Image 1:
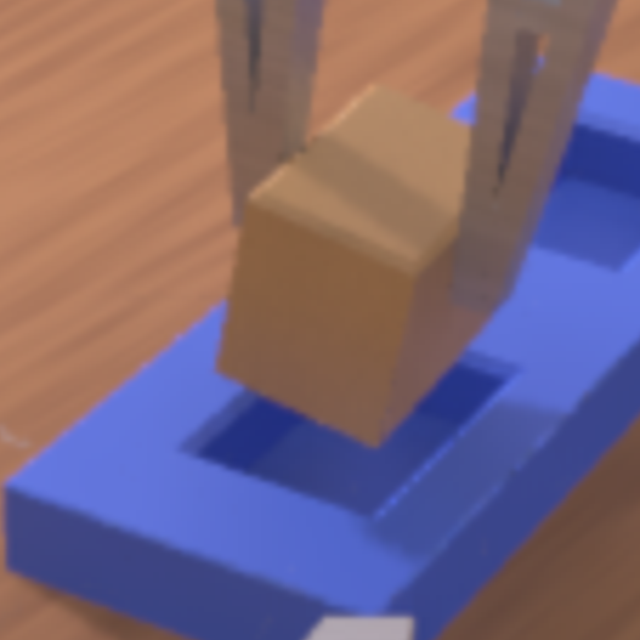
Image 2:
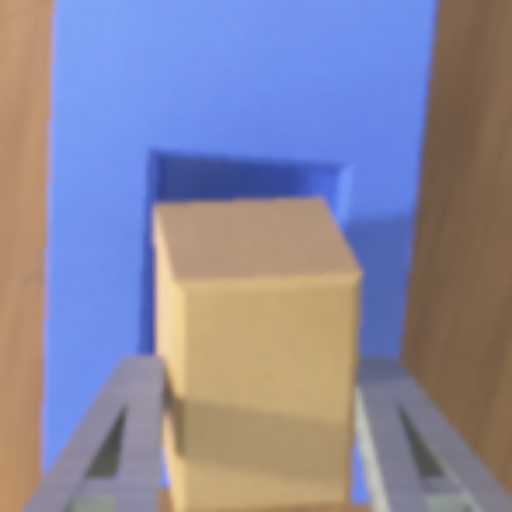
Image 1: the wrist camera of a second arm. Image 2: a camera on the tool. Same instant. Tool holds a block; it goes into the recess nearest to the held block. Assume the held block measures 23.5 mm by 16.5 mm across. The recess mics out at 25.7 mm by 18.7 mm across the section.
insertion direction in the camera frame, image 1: [-0.05, 0.88, 0.47]
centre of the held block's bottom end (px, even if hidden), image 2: (237, 307)
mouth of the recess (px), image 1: (355, 408)

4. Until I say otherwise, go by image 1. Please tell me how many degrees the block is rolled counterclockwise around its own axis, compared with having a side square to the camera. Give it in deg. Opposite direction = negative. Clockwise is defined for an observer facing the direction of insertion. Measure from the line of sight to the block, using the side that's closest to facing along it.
-20

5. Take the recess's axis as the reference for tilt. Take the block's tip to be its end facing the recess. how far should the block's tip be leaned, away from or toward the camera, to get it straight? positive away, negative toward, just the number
-5°

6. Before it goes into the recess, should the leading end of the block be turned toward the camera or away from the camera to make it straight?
toward
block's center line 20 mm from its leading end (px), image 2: (266, 399)
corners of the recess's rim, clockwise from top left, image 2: (157, 158), (341, 173), (320, 398), (146, 384)
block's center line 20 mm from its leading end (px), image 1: (394, 172)
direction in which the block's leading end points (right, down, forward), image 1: [-0.22, 0.82, 0.53]
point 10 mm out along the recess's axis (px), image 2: (235, 322)

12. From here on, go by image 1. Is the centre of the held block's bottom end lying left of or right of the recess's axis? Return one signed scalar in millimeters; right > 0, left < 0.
0.0
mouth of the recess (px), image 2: (241, 282)
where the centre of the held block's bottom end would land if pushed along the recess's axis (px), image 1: (354, 408)

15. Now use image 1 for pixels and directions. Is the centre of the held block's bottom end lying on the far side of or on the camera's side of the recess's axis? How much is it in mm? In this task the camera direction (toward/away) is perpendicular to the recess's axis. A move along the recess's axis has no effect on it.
camera's side, 0.1 mm

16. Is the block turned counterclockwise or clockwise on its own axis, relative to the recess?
counterclockwise

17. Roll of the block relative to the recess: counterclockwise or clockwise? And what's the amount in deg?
counterclockwise, 3°
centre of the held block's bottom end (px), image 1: (355, 351)
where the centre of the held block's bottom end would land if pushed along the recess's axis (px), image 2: (241, 283)
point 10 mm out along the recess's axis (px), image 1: (356, 315)
